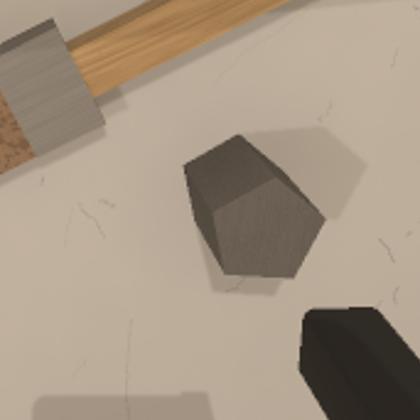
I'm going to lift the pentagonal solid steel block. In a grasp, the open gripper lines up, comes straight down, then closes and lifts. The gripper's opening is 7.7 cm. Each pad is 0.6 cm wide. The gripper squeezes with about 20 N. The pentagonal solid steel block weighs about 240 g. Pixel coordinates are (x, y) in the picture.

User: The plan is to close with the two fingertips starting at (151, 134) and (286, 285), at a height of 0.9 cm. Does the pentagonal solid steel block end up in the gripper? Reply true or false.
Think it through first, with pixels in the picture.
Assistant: Way in: clear.
The fingers overlap it by 2.7 cm from their tips.
Width at the pads: 3.3 cm
Once gripped, the pads press on it about 20° from head-on.
Weight: about 240 g
Center of mass: (247, 206), 0.9 cm horizontally from the middle of where it's gripped
The pads can hold that.
Answer: true
